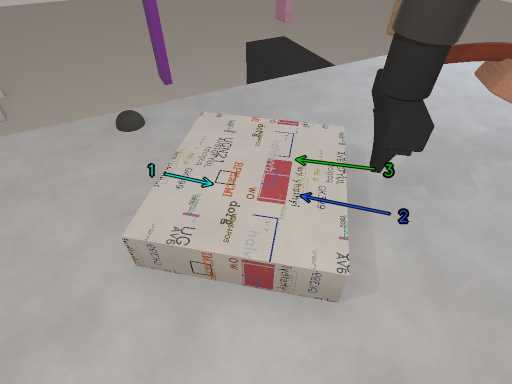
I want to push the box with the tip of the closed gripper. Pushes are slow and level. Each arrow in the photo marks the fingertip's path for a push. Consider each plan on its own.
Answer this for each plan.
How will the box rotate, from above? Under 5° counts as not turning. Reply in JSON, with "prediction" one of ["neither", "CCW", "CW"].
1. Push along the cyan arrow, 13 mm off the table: {"prediction": "neither"}
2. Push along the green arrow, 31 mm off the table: {"prediction": "CCW"}
